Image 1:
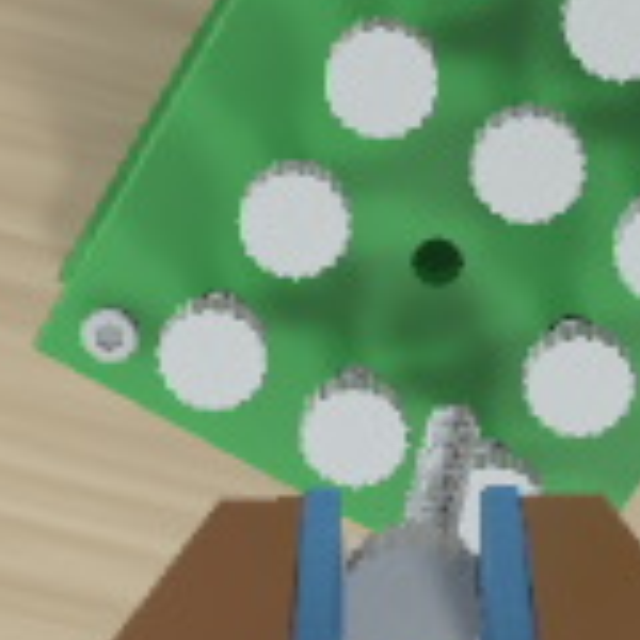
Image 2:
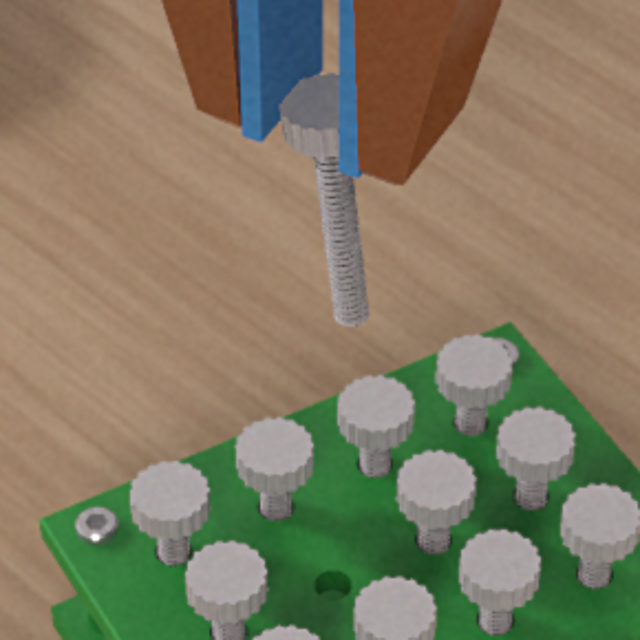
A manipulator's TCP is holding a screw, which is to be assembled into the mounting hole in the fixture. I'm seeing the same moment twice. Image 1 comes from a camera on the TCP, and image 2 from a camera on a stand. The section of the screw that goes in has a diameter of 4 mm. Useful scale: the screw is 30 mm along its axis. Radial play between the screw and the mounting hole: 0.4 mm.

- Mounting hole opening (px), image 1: (437, 262)
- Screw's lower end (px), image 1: (452, 427)
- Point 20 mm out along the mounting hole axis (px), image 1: (440, 344)
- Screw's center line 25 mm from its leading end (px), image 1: (417, 579)
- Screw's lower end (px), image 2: (352, 315)
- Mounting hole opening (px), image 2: (333, 585)
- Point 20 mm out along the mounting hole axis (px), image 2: (333, 479)
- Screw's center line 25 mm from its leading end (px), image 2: (330, 137)
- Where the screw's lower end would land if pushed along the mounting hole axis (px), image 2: (349, 568)
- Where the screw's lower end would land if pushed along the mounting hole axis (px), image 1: (443, 228)

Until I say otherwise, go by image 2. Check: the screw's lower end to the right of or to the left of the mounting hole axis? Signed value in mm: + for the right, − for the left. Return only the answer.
2

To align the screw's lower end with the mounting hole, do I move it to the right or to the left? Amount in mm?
Left, 2 mm

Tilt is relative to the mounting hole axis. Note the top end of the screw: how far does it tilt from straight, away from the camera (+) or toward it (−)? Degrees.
3.2°

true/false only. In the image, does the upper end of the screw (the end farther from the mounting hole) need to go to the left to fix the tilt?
false

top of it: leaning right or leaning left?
left

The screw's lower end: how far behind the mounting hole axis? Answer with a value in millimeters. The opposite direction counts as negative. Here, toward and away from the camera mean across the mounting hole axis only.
3

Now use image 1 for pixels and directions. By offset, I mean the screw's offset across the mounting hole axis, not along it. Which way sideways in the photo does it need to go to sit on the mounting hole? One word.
left

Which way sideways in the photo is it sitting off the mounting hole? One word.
right
